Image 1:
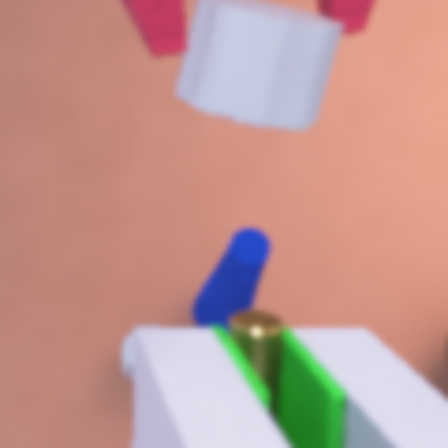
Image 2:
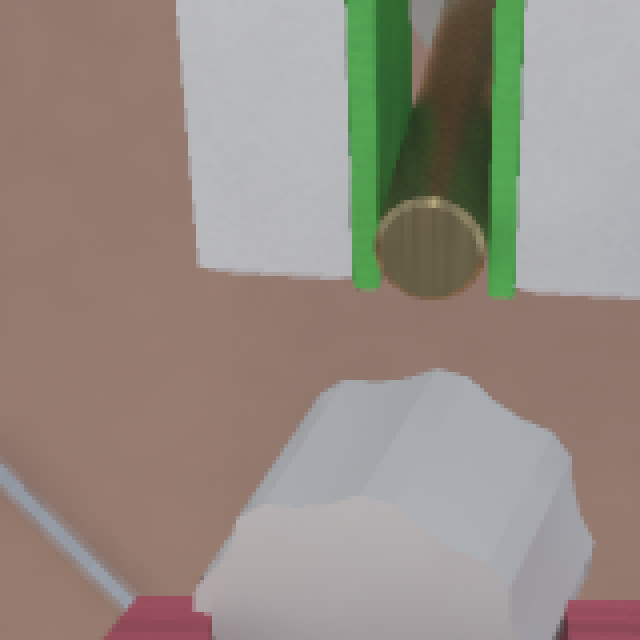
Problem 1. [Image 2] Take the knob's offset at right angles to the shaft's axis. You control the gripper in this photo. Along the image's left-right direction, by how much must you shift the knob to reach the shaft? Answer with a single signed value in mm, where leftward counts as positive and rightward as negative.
+4.0 mm
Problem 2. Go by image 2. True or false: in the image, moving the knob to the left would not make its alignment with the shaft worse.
True
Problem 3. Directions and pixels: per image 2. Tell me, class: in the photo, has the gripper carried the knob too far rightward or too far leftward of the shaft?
It has carried it too far rightward.
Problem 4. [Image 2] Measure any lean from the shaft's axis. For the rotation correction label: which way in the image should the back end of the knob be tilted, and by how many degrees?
Right, 10°
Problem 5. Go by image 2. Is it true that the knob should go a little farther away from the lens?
No
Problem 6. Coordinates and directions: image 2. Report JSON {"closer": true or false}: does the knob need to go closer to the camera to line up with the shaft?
{"closer": true}
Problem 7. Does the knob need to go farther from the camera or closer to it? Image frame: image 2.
Closer to the camera, by 0.6 mm.
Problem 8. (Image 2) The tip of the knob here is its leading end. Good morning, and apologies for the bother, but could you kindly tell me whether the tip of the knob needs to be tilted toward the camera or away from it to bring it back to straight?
Away
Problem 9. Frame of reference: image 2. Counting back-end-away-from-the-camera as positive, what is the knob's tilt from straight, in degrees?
2 degrees
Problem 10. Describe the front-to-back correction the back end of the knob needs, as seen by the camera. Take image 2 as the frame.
Leaning toward the camera
